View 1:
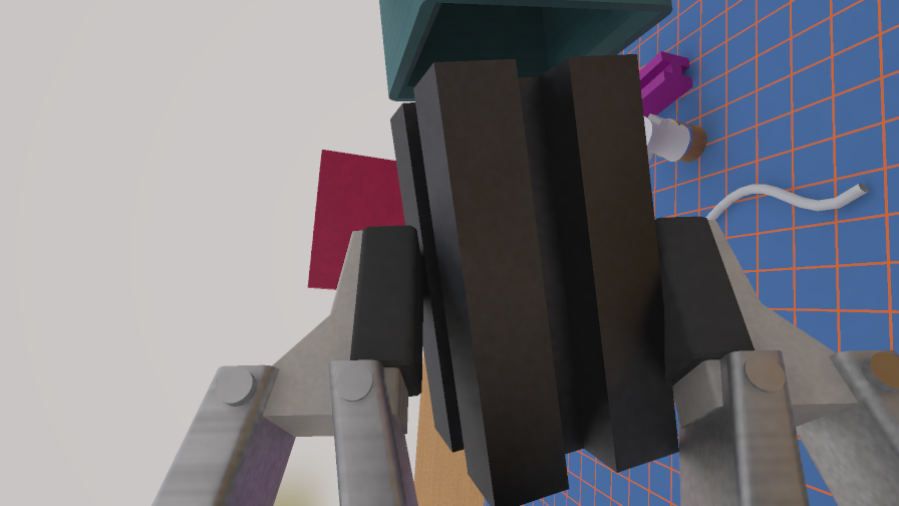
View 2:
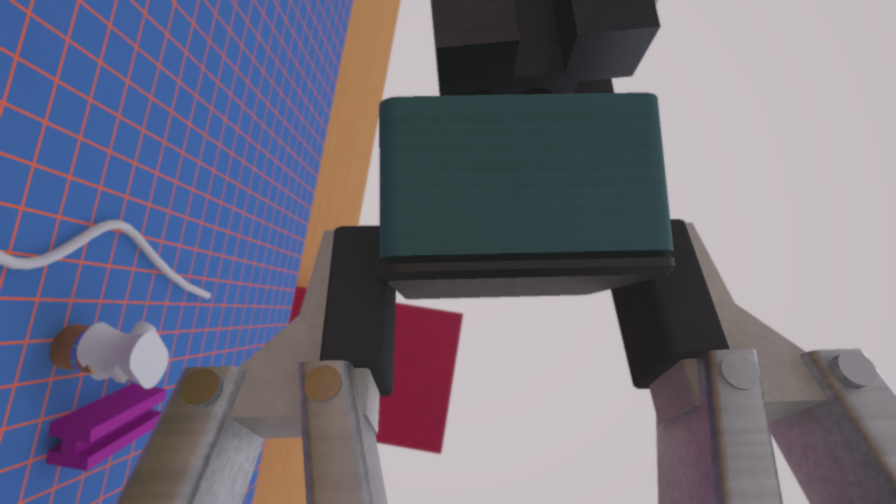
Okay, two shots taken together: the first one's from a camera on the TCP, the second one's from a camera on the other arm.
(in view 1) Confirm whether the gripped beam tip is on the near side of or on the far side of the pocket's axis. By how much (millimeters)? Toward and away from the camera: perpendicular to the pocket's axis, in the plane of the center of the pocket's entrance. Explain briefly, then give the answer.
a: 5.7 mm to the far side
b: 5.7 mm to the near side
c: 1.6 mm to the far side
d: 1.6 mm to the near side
View 1: tip at (497, 90), pocket at (510, 61)
View 2: tip at (532, 99), pocket at (503, 148)
Let g be the gap along the axis, d the offset away from view 1's camera, and s the offset to the right in view 1
s ≈ -2.5 mm
In view 1 it looks 4.1 mm out along the axis: 0.93 g + 0.38 d + 0.01 s = 4.1
In view 2 it looks 7.6 mm out along the axis: 0.93 g - 0.31 d + 0.19 s = 7.6
Solving: g = 6.8 mm, d = -5.7 mm
Final answer: b
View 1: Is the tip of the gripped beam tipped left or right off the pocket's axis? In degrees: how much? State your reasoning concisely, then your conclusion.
Tip at (497, 90)
50 mm back along its center line: (536, 390)
If it were straight, that would be at (530, 401)
The difference has a component of 6.4 px right
At about 6.16 px/mm, that's 6.4 / 6.16 = 1.0 mm
Its back end leans asin(1.0 / 50) = 1° that way, so its tip points left
Final answer: Left, 1 degree
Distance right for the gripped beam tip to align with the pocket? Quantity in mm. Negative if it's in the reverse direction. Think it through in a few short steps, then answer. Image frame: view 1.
Tip at (497, 90), pocket at (510, 61)
Gap along the axis ≈ 6.7 mm
Pushed straight in, it lands at (493, 49)
Its miss has a component of 15.4 px left
Scale that way ≈ 6.05 px/mm
Offset = 15.4 / 6.05 = 2.5 mm
Final answer: 2.5
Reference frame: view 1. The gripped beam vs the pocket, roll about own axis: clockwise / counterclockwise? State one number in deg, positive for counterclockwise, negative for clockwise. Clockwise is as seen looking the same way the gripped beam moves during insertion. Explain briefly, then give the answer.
Across its tip, its midline runs from (407, 96) to (578, 85)
Matched to the pocket, that would run from (407, 97) to (580, 84)
So it's rolled about 2° clockwise
Final answer: -2
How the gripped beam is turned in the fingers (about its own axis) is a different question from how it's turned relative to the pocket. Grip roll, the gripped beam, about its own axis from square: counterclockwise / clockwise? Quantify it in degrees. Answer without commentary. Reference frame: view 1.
Clockwise, 19 degrees
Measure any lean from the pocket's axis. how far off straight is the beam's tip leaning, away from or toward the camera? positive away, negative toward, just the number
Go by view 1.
-6°
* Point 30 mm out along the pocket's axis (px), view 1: (528, 234)
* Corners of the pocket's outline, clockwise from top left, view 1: (445, 10), (644, 17), (551, 93), (407, 95)
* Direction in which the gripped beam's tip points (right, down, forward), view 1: [-0.14, -0.99, -0.08]
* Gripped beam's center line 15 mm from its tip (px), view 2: (521, 21)
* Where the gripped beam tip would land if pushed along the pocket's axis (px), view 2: (534, 138)
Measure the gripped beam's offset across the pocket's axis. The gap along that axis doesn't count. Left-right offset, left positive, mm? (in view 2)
-5.3 mm
